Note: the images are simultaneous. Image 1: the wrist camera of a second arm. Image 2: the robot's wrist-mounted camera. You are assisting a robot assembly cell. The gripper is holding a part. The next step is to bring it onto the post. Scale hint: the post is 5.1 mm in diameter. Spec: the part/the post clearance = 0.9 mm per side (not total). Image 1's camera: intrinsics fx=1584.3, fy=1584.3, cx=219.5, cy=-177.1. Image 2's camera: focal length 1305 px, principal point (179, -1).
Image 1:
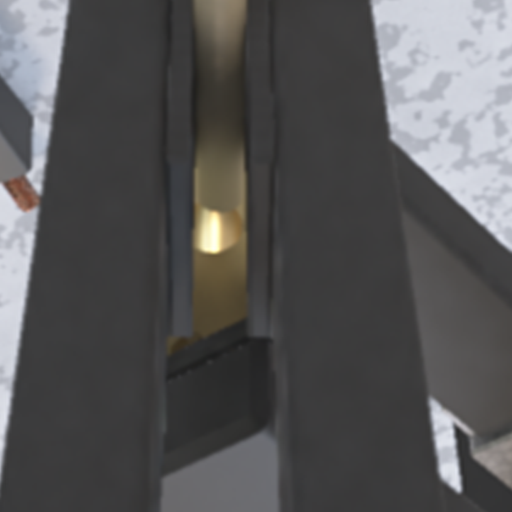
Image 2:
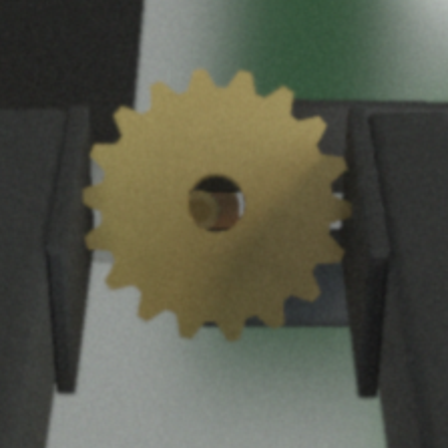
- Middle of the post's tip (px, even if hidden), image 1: (220, 200)
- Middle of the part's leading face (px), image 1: (211, 225)
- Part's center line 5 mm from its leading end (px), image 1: (211, 255)
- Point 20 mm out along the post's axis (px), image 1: (220, 314)
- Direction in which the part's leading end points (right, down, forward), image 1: [0.01, -0.81, -0.59]
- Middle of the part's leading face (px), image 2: (216, 204)
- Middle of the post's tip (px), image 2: (197, 211)
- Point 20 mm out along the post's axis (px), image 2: (193, 212)
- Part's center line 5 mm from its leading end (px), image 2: (216, 203)
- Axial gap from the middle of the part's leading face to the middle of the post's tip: 0.14 cm
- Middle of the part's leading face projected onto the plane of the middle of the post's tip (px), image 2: (216, 204)
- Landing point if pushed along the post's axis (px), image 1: (211, 217)

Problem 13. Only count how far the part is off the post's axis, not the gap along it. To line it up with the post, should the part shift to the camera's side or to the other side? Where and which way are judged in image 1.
the other side

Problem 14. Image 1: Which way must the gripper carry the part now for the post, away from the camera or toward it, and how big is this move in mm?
Away from the camera, 2.3 mm.

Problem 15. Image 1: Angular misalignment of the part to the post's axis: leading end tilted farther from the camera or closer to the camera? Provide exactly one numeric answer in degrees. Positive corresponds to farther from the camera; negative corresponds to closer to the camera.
0

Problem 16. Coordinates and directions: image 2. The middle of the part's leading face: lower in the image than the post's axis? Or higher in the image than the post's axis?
Higher

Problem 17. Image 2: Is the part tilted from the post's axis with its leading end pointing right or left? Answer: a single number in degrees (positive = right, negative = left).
0

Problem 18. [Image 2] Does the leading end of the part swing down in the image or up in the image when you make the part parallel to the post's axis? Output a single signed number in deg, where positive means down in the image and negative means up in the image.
-1

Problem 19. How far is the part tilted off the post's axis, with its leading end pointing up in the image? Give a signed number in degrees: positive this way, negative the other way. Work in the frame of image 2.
-1
